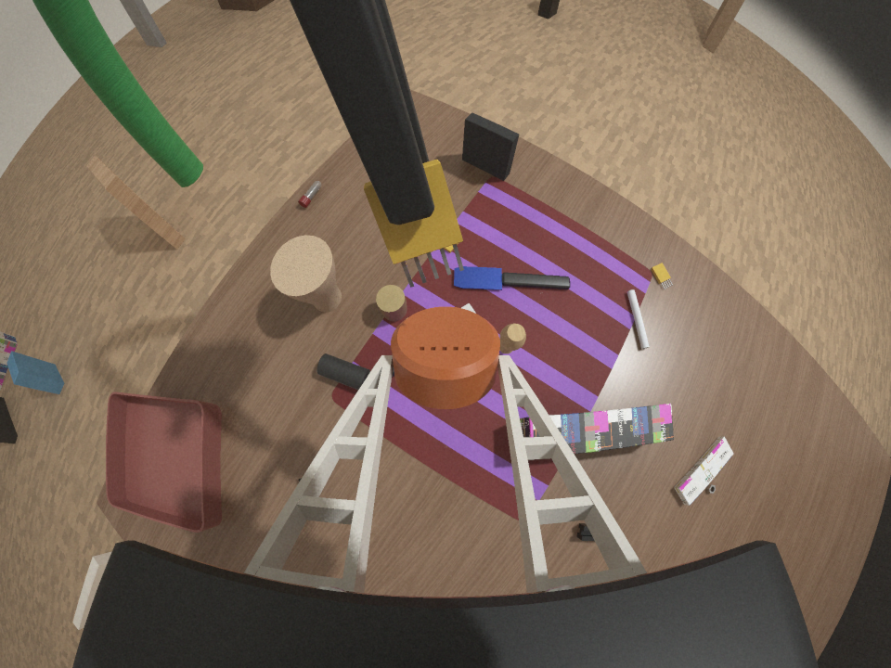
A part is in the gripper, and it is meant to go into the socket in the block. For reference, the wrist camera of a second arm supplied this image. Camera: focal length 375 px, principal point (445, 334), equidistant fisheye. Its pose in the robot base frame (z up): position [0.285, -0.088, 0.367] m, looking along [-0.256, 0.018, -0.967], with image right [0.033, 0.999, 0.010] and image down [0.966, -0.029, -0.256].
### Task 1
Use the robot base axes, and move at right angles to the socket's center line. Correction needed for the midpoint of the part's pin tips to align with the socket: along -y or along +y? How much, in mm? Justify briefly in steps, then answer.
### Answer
Move right ≈ 1.9 mm, along [0.02, 1.00, 0.00]
Move to the far side ≈ 0.4 mm, along [-0.81, 0.02, -0.58]
y: 1.9 × 1.0 + 0.4 × 0.02 = 1.9 mm
Answer: +y, 1.9 mm

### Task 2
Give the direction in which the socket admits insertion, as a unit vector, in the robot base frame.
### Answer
[0.58, -0.01, -0.82]

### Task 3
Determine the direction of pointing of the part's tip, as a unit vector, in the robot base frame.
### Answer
[0.57, 0.26, -0.78]

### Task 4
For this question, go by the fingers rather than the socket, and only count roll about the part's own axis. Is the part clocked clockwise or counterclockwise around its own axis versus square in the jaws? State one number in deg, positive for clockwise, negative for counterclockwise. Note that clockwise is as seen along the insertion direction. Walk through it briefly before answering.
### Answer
Across its tip, its midline runs from (410, 286) to (463, 269)
Square in the fingers, that would run from (410, 283) to (464, 271)
So it's rolled about 11° counterclockwise
Answer: -11

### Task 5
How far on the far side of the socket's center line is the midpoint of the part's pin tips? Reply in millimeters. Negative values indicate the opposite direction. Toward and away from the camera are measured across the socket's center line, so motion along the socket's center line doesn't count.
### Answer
-0.4

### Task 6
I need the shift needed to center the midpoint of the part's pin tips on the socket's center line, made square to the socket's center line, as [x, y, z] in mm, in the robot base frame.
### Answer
[-0.3, 1.9, -0.2]

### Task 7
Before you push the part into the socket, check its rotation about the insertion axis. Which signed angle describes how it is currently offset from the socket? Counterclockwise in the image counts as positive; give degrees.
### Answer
+10°

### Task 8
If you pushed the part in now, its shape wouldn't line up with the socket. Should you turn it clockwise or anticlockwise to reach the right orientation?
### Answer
Turn it clockwise.

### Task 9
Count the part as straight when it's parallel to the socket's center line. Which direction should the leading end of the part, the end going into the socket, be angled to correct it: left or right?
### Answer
left

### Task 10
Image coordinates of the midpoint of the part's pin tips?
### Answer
(436, 277)

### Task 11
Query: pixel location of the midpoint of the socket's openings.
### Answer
(444, 348)

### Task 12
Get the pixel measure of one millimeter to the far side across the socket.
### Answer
2.1

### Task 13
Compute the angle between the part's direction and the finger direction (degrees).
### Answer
0°

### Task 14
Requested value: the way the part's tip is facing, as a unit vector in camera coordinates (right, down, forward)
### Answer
[0.27, 0.74, 0.62]

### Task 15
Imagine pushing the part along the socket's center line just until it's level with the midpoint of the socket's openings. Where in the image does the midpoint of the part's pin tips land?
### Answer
(438, 348)

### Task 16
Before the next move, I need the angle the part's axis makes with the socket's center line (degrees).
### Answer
15°
